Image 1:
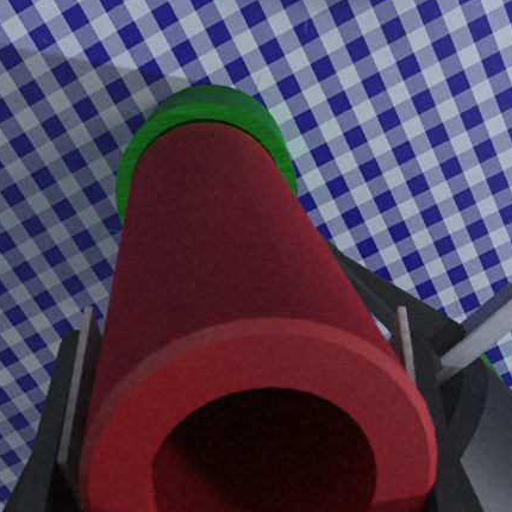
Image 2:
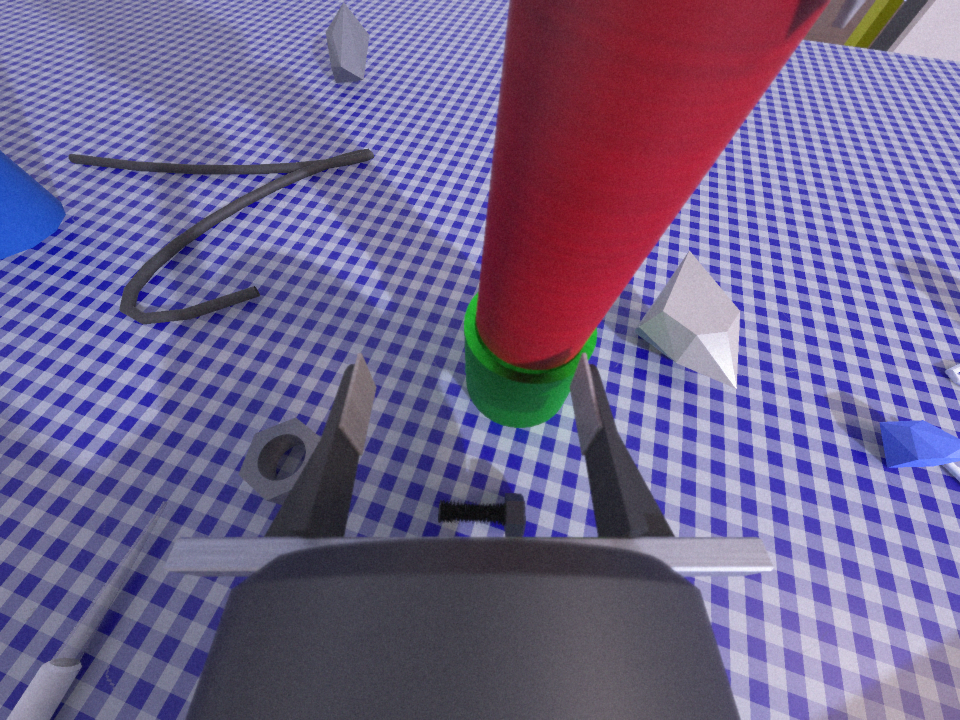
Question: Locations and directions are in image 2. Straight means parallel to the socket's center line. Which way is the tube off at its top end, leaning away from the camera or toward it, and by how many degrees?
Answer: Toward the camera, 3°
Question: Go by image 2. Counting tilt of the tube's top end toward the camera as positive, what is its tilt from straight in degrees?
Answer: 3°
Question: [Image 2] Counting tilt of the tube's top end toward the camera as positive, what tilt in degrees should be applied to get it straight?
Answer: -3°
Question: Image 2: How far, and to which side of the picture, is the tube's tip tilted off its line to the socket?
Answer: 4° to the left
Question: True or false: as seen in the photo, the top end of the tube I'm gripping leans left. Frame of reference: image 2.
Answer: False
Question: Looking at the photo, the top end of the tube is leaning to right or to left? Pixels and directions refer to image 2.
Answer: right
